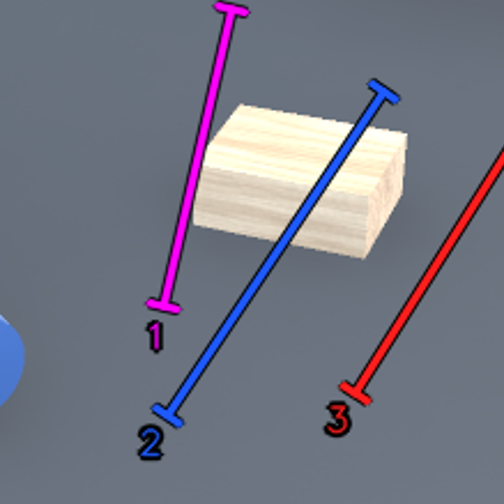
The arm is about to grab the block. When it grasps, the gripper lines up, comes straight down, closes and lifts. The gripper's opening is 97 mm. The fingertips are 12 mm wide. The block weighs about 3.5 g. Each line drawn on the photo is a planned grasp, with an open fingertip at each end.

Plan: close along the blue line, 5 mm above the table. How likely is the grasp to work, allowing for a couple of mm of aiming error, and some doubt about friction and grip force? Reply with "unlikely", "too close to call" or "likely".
likely
